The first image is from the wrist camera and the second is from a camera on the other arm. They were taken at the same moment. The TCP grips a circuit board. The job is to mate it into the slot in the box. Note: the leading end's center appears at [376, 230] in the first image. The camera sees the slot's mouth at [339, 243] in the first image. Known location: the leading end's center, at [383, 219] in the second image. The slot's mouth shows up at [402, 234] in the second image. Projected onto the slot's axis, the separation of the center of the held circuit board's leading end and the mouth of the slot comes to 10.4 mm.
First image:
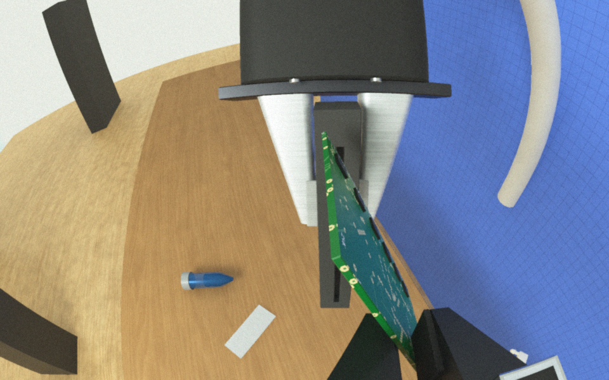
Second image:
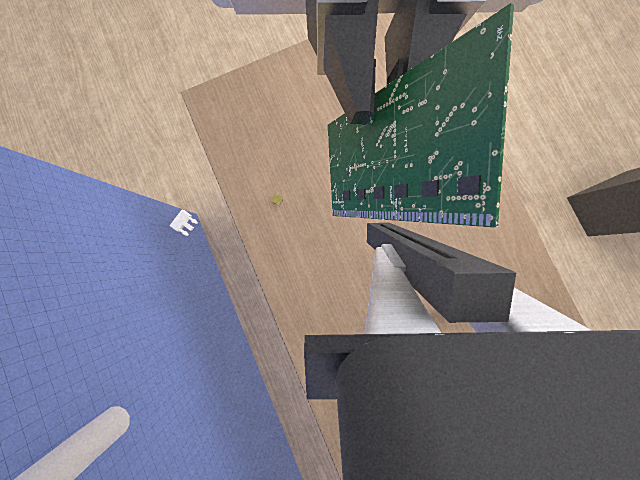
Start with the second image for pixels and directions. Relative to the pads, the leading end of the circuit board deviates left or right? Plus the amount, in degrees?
Right, 3°
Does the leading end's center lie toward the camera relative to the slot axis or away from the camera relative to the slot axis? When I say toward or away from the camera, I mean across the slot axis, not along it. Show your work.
The second image: leading end at [383, 219], slot at [402, 234]
The first image: leading end at [376, 230], slot at [339, 243]
Let g be the gap along the axis, d the offset away from the second image's camera, and s the offset to the right in the second image
s ≈ -9.5 mm
In the second image it looks 6.9 mm out along the axis: 0.99 g + 0.16 d + 0.01 s = 6.9
In the first image it looks -4.8 mm out along the axis: 0.66 g + 0.7 d - 0.27 s = -4.8
Solving: g = 10.3 mm, d = -20.3 mm
Final answer: Toward
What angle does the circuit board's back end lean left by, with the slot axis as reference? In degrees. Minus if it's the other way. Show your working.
Leading end at [383, 219]
50 mm back along its center line: [381, 108]
If it were straight, that would be at [388, 107]
The difference has a component of 6.7 px left
At about 2.34 px/mm, that's 6.7 / 2.34 = 2.9 mm
Its back end leans asin(2.9 / 50) = 3° that way, so its leading end points right
Final answer: 3
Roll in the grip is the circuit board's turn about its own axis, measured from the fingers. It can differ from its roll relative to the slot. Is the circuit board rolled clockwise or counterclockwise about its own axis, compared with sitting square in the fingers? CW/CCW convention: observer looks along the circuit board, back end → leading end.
Counterclockwise
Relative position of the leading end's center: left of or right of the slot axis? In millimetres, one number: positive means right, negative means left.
-9.5
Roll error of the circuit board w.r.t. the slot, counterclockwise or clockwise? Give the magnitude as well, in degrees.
Counterclockwise, 27°
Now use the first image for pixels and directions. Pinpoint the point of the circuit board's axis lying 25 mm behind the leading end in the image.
[388, 274]
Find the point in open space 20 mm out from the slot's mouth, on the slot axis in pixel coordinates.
[339, 273]
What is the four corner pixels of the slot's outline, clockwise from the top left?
[336, 150], [344, 150], [339, 301], [334, 301]
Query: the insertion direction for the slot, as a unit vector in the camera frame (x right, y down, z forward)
[0.08, -0.50, 0.86]
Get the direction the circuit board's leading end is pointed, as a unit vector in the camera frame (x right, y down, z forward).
[0.03, -0.52, 0.86]
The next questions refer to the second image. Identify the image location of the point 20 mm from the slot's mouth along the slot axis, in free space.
[404, 198]
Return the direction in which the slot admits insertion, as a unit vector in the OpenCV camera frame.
[0.01, 0.98, 0.19]
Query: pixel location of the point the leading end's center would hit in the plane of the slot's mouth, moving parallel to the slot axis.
[382, 240]
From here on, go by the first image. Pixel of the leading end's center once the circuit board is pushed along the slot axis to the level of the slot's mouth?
[373, 215]
